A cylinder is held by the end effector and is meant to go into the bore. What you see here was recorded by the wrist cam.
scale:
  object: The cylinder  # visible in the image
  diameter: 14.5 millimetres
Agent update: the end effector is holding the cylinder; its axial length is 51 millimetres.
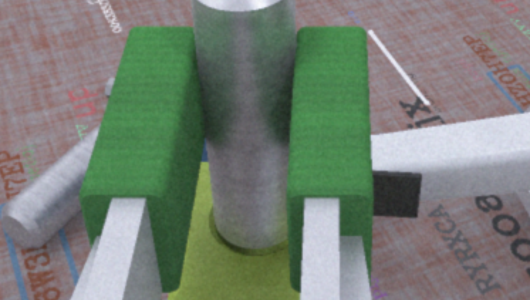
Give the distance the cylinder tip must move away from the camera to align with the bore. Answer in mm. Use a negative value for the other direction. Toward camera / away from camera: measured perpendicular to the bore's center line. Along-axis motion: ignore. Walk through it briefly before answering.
Tip at [258, 222], bore at [258, 216]
Gap along the axis ≈ 1.2 mm
Pushed straight in, it lands at [259, 227]
Its miss has a component of 11.1 px toward the camera
Scale that way ≈ 4.57 px/mm
Offset = 11.1 / 4.57 = 2.4 mm
=> +2.4
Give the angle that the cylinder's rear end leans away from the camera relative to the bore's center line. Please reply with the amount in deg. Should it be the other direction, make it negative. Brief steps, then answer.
If it were straight, the cylinder would be seen about 41° from end-on
It's seen about 42° from end-on
Its rear end leans 42 - 41 = 1° away from the camera, so its tip points toward the camera
=> +1
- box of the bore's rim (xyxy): [214, 183, 301, 251]
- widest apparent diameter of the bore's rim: 88 px
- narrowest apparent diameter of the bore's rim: 67 px
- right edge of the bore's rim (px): [301, 211]
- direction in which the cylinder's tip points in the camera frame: [0.00, 0.83, 0.56]
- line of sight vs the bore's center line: 41°
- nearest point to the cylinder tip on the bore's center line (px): [257, 211]
